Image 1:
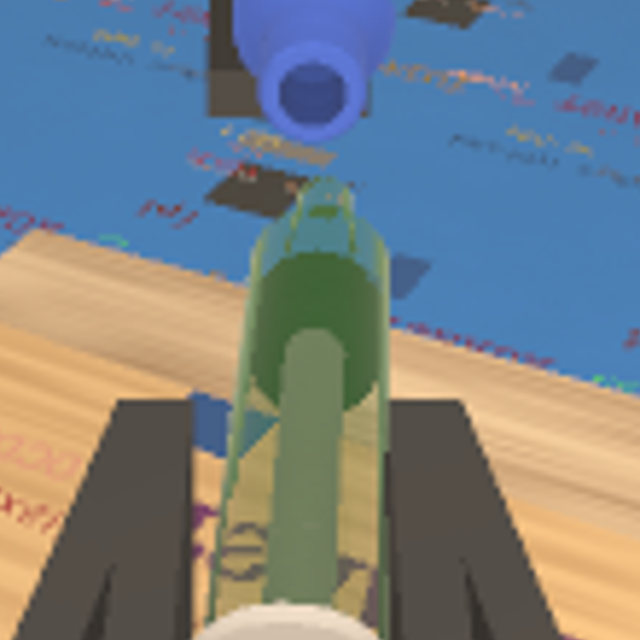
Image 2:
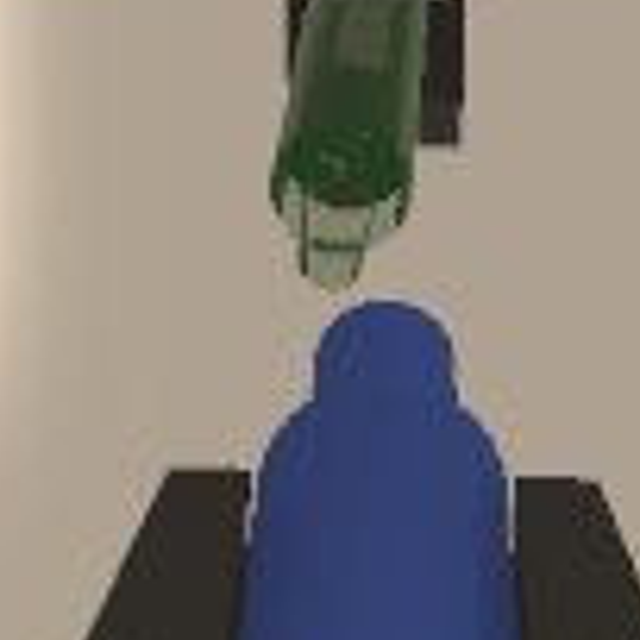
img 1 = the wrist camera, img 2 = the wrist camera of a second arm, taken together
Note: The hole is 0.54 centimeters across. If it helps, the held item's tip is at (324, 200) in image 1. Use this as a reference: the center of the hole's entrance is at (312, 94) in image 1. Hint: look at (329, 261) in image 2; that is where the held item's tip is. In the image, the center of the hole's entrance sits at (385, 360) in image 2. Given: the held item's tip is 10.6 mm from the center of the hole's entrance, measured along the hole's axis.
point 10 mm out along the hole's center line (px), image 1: (312, 150)
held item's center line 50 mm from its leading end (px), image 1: (298, 600)
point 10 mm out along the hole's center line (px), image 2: (386, 281)
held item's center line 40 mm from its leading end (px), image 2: (362, 40)
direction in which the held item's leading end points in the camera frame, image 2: [-0.05, 0.23, -0.97]
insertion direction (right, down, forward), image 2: [-0.02, 0.26, -0.97]
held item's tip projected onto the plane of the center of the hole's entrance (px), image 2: (324, 344)
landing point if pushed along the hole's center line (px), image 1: (324, 138)
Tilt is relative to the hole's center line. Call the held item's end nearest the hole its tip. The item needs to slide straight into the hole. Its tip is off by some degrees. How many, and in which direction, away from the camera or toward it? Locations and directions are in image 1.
2 degrees, away from the camera.
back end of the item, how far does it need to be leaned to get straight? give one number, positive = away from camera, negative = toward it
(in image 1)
+2°
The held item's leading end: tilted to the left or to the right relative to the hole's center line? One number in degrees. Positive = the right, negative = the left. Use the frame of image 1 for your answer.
2
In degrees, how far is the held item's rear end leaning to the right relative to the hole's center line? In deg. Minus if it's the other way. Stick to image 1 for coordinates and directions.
-2
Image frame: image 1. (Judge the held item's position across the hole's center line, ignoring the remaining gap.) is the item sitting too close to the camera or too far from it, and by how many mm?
too far from the camera, 3.7 mm
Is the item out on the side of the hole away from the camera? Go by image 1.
Yes
